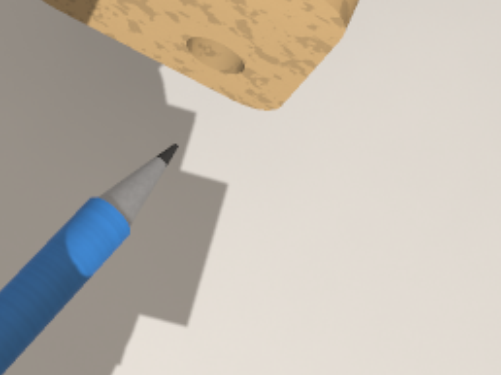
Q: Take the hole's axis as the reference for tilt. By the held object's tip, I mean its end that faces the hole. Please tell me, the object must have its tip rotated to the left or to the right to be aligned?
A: To the left.
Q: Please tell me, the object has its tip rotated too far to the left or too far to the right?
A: Too far to the right.
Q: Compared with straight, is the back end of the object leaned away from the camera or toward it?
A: Toward the camera
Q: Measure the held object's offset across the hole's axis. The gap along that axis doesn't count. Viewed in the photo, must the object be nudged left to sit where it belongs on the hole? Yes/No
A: Yes
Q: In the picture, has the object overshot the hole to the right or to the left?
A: It has overshot to the right.
